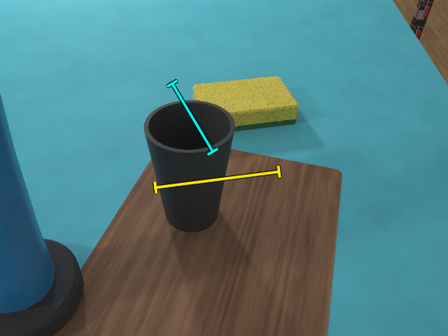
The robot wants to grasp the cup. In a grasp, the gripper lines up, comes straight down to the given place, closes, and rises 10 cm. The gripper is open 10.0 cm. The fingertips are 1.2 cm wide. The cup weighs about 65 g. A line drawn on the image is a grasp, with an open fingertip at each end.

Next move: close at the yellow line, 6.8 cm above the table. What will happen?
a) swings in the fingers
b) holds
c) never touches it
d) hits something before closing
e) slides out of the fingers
e
